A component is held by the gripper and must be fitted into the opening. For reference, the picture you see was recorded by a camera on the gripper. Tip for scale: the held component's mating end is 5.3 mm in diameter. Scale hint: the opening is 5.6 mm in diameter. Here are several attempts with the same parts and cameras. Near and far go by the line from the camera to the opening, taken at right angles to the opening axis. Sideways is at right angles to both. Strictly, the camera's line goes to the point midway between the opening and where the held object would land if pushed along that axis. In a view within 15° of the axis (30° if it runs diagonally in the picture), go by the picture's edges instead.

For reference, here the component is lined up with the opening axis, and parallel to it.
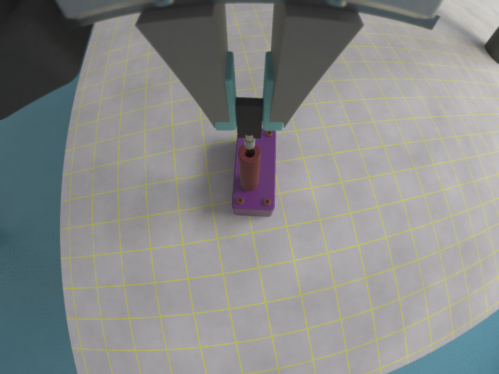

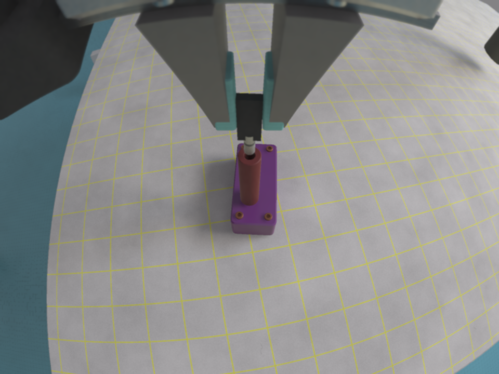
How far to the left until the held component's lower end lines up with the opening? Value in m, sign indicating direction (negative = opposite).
-0.0001

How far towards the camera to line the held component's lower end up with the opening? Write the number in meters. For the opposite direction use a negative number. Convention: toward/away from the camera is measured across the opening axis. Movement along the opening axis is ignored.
-0.0001

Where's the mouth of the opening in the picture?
(249, 155)

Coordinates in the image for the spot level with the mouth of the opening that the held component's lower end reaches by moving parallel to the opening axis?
(249, 155)

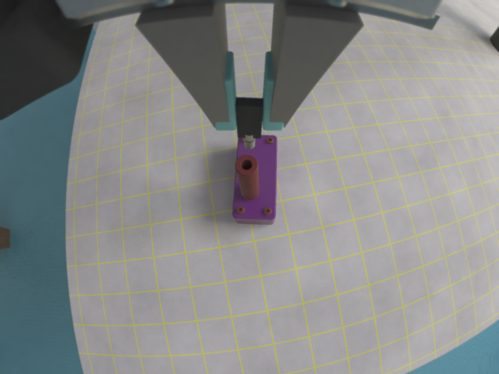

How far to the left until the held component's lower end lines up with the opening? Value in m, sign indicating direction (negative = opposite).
0.0026

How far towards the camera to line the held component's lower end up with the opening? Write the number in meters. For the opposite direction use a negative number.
0.0065

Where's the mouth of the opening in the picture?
(246, 164)

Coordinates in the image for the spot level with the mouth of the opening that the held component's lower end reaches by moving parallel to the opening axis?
(250, 152)

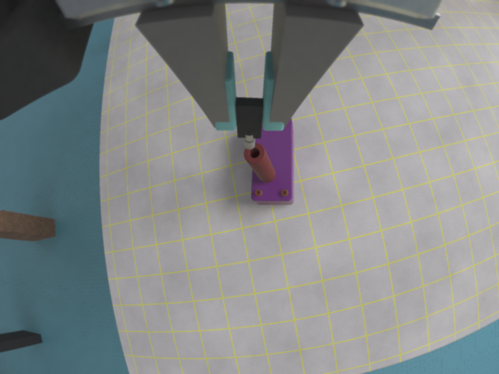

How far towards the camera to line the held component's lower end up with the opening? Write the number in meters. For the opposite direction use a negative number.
0.0000

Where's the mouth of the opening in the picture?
(254, 153)

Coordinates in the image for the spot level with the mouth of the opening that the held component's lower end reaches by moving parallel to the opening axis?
(254, 153)

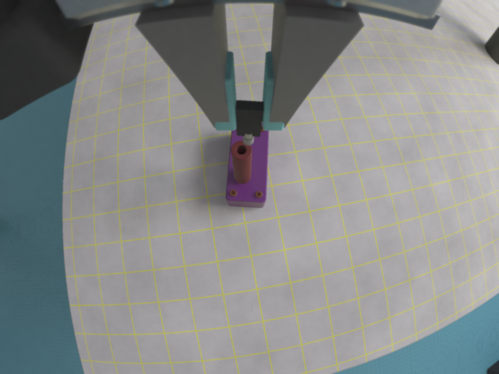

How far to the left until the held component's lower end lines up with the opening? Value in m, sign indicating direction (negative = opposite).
0.0036

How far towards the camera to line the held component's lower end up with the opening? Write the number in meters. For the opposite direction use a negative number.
-0.0026

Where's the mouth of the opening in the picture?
(241, 149)

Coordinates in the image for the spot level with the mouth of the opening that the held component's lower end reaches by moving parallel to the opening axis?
(248, 153)

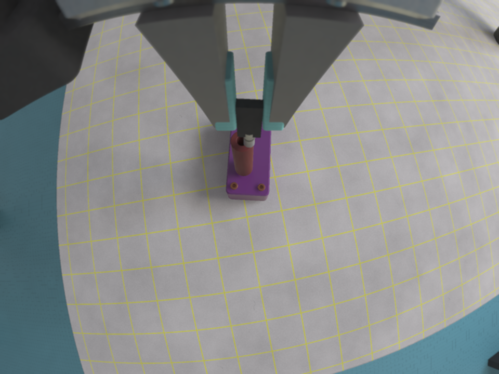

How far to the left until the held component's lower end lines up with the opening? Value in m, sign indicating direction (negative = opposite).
0.0035

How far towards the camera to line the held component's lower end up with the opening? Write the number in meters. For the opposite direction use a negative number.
-0.0027

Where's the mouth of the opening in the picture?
(242, 140)

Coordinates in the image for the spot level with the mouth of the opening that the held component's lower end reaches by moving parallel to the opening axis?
(249, 145)

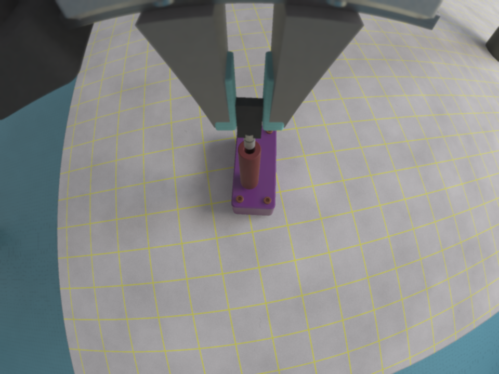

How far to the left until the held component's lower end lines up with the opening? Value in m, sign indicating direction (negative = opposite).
0.0000

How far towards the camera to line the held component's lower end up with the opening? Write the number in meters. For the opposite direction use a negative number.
0.0000

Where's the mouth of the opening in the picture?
(249, 149)

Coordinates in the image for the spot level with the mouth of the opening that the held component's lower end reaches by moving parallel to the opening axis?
(249, 149)

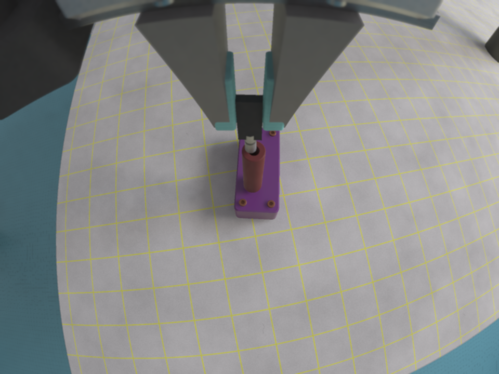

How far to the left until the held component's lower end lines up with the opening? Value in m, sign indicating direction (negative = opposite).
-0.0015

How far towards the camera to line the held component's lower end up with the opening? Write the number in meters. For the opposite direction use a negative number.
-0.0002

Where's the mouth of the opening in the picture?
(253, 150)

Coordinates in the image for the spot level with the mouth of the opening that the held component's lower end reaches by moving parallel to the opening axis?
(250, 150)
